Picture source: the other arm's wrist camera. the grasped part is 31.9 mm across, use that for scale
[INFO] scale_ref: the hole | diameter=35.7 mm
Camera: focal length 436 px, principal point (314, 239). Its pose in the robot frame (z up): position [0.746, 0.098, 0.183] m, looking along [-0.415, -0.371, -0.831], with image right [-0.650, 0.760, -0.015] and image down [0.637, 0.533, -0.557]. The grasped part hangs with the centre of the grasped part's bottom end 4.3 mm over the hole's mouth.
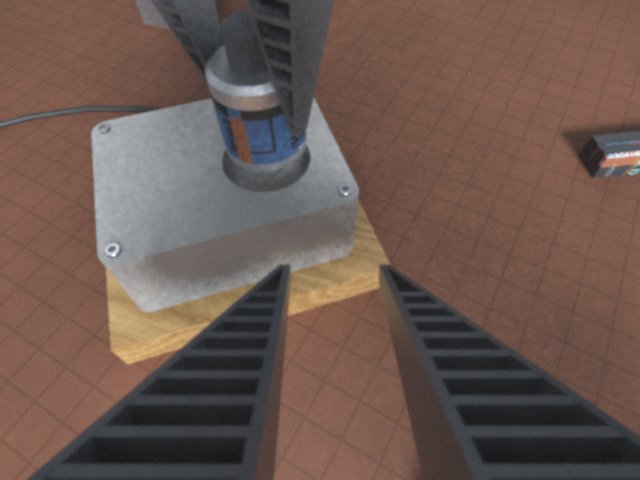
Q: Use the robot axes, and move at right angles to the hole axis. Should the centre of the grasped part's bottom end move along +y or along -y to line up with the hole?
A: +y
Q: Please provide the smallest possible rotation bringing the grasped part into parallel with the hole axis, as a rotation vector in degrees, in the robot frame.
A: [-1, 0, 0]
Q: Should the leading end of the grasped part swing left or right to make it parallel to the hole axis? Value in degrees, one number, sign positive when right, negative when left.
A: -1.1
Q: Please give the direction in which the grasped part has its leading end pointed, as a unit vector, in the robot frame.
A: [-0.01, 0.02, -1.00]
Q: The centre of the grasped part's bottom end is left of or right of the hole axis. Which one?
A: right
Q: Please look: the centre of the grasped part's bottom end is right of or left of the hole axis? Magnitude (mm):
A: right, 1.0 mm
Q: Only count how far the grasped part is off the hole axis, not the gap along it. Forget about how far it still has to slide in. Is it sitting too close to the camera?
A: No
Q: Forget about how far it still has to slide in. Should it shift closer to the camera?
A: Yes
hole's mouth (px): (266, 158)
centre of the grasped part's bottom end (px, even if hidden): (267, 145)
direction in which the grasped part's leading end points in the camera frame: [0.04, 0.57, 0.82]
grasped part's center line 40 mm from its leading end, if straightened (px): (253, 54)
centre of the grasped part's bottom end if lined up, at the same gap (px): (265, 150)
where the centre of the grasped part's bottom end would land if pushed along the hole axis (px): (268, 153)
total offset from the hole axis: 2.8 mm
